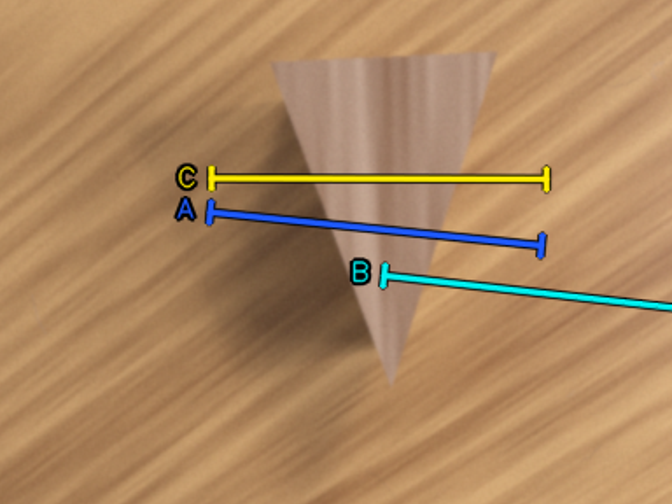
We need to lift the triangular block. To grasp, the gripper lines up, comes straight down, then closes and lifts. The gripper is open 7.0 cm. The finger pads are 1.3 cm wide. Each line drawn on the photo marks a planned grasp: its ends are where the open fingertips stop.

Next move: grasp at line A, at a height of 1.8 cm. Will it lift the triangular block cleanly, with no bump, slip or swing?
Yes
